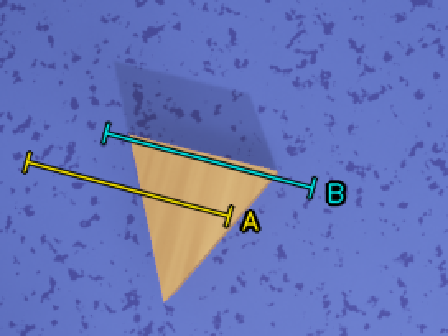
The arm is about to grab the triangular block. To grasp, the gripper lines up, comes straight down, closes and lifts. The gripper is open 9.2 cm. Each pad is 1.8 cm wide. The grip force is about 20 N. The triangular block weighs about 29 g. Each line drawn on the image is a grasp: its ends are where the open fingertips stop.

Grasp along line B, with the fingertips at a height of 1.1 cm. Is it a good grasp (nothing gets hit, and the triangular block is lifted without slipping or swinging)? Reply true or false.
true
